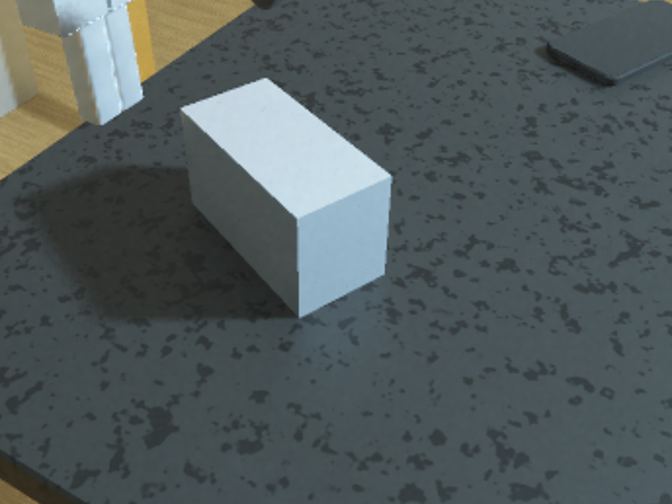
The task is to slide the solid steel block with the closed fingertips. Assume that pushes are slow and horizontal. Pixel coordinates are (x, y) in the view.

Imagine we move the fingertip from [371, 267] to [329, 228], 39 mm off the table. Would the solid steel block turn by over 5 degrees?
No.
